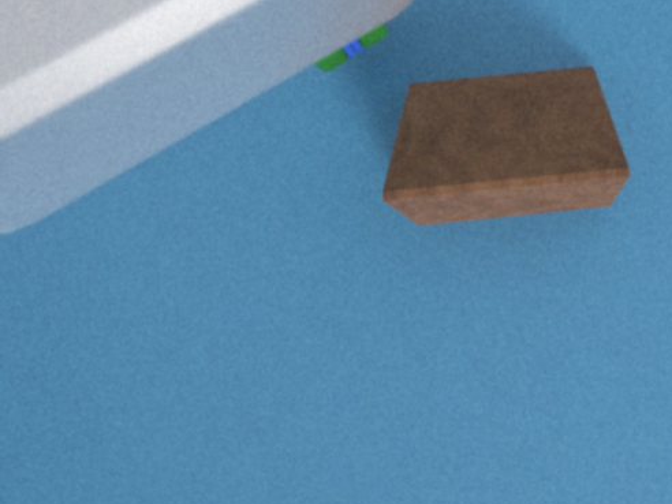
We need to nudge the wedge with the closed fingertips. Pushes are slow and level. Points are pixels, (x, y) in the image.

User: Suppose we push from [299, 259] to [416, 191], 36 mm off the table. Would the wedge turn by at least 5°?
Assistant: No.
